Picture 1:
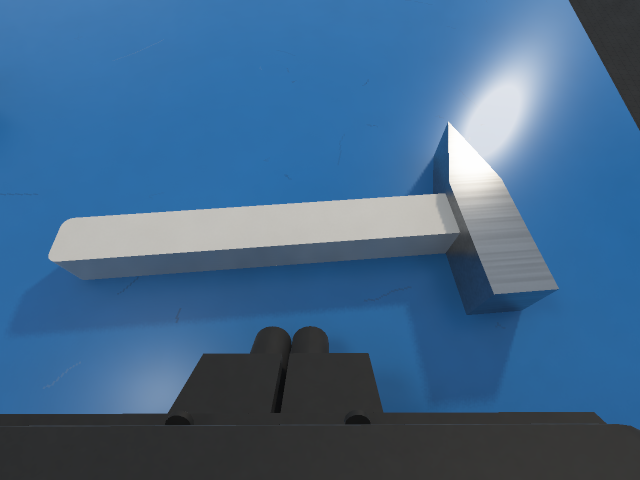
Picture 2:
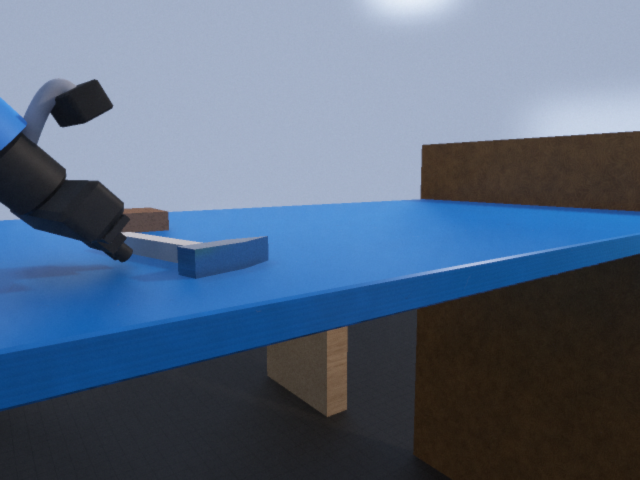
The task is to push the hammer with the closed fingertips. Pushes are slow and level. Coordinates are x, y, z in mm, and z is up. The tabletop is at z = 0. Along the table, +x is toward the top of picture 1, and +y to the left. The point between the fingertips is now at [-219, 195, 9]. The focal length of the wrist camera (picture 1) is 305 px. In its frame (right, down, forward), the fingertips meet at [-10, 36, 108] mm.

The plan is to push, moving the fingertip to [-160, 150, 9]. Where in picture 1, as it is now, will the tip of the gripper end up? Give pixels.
[396, 209]

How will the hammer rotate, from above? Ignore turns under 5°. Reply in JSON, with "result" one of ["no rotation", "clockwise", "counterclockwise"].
{"result": "clockwise"}
